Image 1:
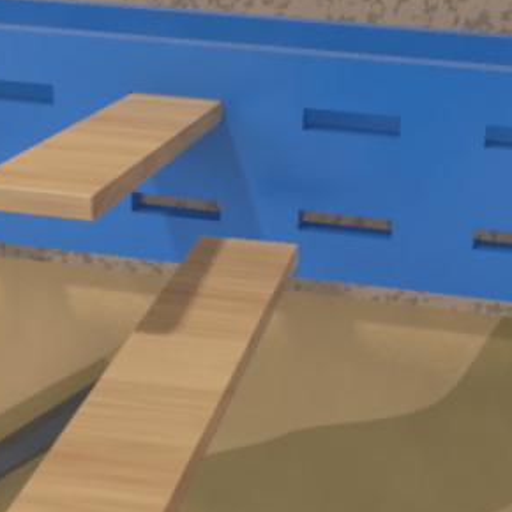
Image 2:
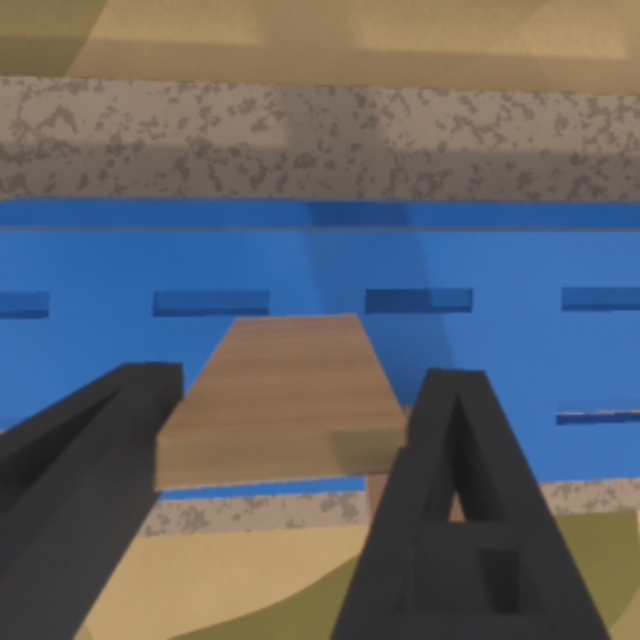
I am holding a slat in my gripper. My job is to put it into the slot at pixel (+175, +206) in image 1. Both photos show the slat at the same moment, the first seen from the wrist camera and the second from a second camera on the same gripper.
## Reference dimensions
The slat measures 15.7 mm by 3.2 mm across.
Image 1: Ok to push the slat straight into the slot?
Not yet. Swing the slat's back end 7° up in the image, pivoting on its tip. Move the slat 18 mm left and 1 mm up in the image. Then slide it straight in.
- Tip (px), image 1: (249, 248)
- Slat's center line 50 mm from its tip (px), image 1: (141, 431)
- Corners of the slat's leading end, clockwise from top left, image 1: (200, 234), (298, 243), (298, 262), (201, 253)
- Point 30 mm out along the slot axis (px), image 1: (114, 263)
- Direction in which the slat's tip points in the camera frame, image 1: [0.20, -0.46, 0.87]
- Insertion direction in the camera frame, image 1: [0.18, -0.35, 0.92]
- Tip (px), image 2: (296, 327)
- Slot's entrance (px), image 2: (419, 301)
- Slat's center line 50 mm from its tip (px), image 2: (292, 371)
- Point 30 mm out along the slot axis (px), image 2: (434, 344)
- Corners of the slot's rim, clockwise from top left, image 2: (365, 289), (473, 288), (472, 312), (364, 314)
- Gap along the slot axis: 18 mm
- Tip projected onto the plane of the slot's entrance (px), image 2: (299, 303)
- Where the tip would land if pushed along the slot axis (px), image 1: (273, 216)
